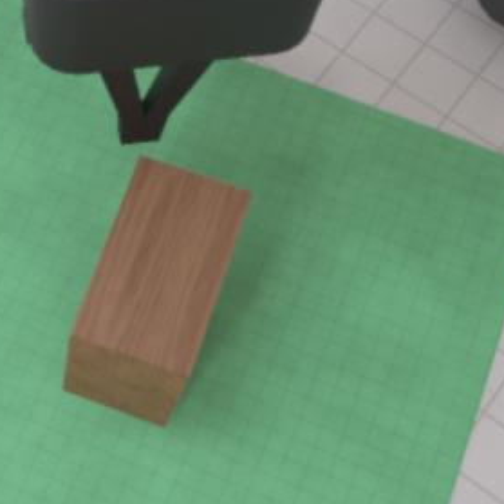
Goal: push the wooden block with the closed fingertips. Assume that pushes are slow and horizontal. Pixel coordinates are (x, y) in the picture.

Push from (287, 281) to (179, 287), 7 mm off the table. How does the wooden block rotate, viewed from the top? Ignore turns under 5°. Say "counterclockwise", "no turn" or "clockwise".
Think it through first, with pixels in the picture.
In the picture, it goes mostly left.
The center of mass is at (153, 295). Projected to the push's height, it's at (145, 320).
The push's line passes above the center of mass.
Pushing left, above the center of mass, turns it counterclockwise.
Answer: counterclockwise
